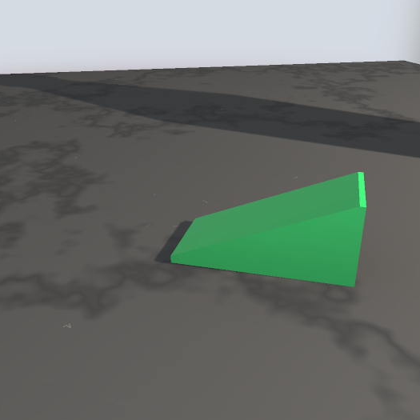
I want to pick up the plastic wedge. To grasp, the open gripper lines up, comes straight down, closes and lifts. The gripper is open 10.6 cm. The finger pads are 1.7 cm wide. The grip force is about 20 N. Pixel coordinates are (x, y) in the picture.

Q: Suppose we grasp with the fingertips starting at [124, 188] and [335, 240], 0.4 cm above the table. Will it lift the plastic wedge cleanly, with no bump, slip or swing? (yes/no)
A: no
